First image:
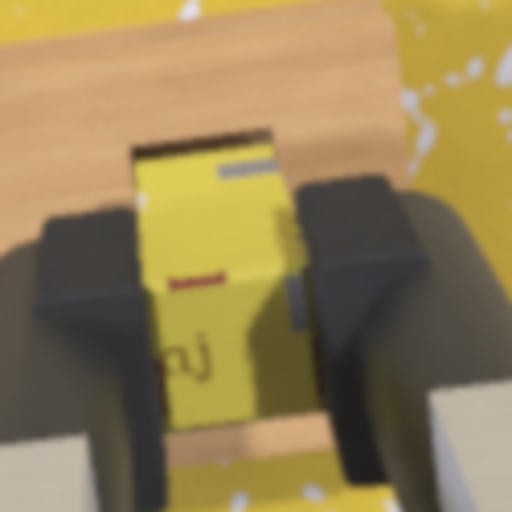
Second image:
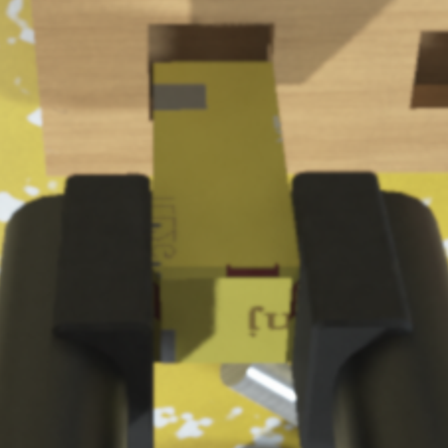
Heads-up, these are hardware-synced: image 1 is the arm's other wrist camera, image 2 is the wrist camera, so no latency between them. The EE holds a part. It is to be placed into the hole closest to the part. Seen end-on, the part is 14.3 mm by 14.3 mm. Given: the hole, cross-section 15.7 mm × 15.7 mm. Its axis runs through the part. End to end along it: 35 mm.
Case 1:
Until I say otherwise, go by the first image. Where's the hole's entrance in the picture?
(209, 205)

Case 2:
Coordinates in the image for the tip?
(211, 216)

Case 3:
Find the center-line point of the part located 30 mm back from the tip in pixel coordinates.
(232, 330)

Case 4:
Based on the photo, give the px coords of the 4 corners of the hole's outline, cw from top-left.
(127, 145), (272, 126), (289, 264), (147, 283)

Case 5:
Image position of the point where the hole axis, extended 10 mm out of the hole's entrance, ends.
(214, 237)

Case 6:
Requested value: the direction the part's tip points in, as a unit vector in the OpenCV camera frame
[0.01, -0.22, 0.98]

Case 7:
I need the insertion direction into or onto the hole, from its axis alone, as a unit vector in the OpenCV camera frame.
[0.02, -0.21, 0.98]

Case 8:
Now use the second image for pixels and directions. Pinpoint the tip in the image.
(212, 104)

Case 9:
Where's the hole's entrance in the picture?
(210, 73)

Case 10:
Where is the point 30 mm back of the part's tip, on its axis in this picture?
(222, 287)

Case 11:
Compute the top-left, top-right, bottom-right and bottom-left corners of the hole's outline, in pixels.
(147, 23), (274, 22), (269, 119), (149, 121)

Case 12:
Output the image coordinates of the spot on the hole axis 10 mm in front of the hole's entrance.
(213, 124)

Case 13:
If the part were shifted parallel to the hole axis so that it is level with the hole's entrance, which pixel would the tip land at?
(210, 77)

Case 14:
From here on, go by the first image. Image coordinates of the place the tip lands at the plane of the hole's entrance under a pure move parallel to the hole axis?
(208, 199)

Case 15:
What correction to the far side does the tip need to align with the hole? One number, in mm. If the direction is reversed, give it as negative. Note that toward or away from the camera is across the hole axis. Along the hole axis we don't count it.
0.7
